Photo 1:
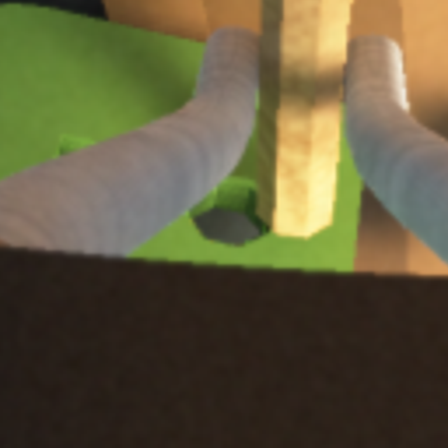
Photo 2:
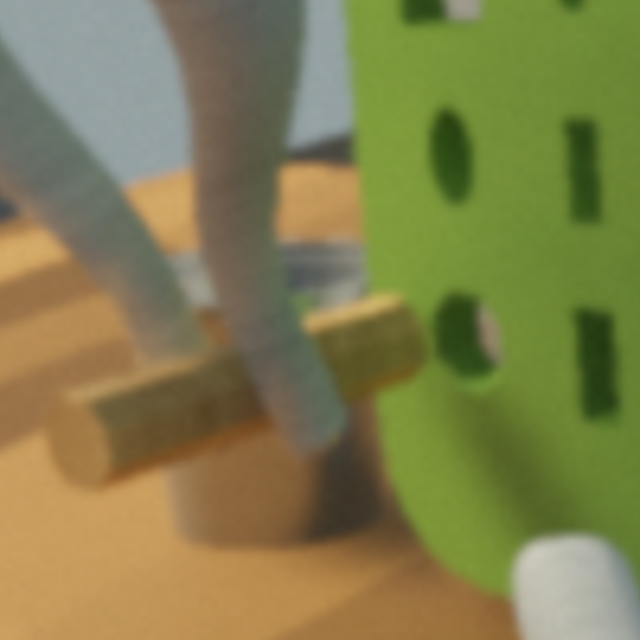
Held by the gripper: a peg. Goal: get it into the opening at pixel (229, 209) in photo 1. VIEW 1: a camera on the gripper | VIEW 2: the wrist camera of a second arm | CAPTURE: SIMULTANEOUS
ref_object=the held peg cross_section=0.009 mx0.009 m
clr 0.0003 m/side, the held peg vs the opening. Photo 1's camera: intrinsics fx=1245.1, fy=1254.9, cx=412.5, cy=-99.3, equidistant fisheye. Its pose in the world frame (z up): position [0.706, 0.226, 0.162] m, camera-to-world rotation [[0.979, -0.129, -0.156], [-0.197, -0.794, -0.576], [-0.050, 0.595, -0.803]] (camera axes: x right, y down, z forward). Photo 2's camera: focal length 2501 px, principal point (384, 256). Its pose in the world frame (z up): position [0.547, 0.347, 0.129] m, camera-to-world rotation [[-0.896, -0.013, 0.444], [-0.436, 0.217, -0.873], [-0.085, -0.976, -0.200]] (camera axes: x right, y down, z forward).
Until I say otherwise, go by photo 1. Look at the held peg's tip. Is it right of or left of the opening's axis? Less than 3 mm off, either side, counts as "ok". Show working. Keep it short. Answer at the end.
Tip at (295, 206), opening at (229, 209)
Gap along the axis ≈ 3.2 mm
Pushed straight in, it lands at (290, 222)
Its miss has a component of 62.9 px right
Scale that way ≈ 8.14 px/mm
Offset = 62.9 / 8.14 = 7.7 mm
Answer: right

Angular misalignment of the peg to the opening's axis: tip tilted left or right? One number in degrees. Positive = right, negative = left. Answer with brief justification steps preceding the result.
Tip at (295, 206)
30 mm back along its center line: (305, 24)
If it were straight, that would be at (342, 30)
The difference has a component of 38.0 px left
At about 9.57 px/mm, that's 38.0 / 9.57 = 4.0 mm
Its back end leans asin(4.0 / 30) = 8° that way, so its tip points right
Answer: 8
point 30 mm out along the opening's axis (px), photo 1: (265, 36)
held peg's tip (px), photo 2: (396, 338)
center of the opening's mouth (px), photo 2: (466, 342)
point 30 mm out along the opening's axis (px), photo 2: (236, 407)
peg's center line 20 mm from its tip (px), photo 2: (261, 383)
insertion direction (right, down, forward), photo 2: [0.77, -0.19, 0.61]
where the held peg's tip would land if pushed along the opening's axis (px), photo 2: (419, 332)
